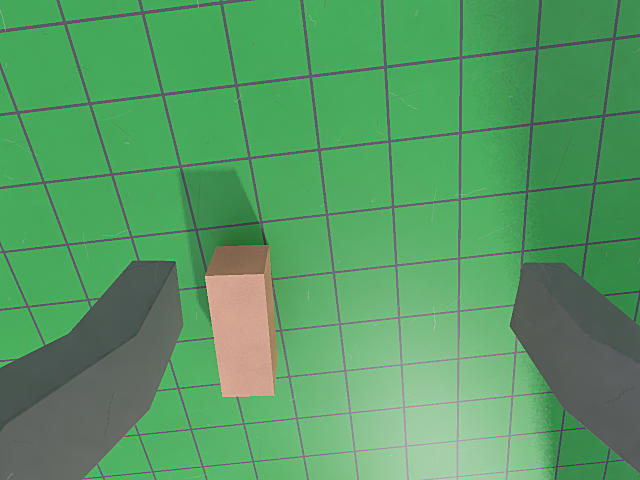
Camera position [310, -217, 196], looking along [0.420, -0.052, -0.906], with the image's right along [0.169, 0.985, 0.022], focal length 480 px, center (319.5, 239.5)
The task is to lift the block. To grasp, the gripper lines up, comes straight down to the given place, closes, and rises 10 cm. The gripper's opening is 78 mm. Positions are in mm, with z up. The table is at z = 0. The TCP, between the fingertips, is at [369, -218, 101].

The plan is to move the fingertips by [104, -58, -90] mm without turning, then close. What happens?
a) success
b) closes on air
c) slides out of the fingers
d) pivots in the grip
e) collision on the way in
b

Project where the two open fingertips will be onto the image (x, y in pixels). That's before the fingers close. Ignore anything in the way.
[171, 395] and [328, 394]

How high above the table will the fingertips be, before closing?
11 mm

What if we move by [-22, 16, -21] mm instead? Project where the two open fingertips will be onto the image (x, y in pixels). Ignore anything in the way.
[235, 167] and [545, 170]

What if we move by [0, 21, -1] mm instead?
[270, 277] and [605, 279]
